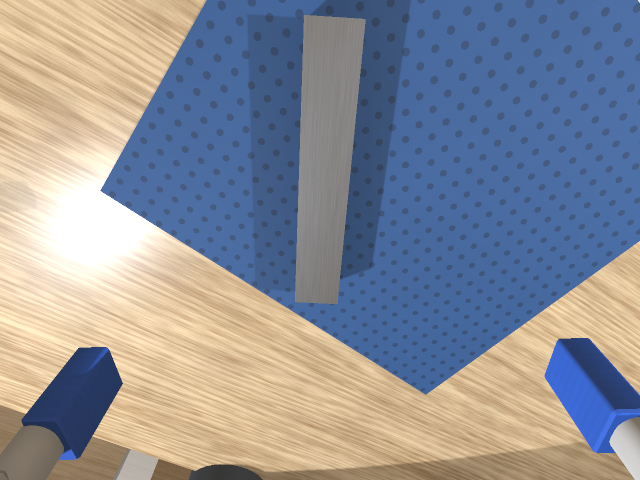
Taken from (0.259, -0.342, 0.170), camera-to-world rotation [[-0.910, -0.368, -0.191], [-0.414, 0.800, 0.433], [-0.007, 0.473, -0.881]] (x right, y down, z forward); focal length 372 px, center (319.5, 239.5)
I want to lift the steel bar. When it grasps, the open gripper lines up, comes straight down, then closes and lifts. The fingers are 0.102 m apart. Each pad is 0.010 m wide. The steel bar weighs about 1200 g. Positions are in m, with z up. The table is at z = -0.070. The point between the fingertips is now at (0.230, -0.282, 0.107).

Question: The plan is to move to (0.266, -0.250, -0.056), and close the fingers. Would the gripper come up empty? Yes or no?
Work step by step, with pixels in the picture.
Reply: Open fingertips: (174, 185) and (334, 181)
Their height above the table: 0.014 m
Way in: a finger hits the steel bar at (346, 196).
Answer: Yes

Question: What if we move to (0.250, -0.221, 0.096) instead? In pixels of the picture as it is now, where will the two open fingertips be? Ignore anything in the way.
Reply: (35, 443) and (349, 438)

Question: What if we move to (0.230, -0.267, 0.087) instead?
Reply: (139, 348) and (479, 341)

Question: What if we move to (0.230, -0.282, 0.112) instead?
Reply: (105, 383) and (562, 375)

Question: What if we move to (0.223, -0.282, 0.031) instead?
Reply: (219, 231) and (463, 225)

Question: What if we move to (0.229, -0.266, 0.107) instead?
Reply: (110, 405) and (510, 399)

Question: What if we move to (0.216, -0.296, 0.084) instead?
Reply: (213, 284) and (579, 276)

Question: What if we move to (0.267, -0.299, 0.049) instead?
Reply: (97, 167) and (402, 158)
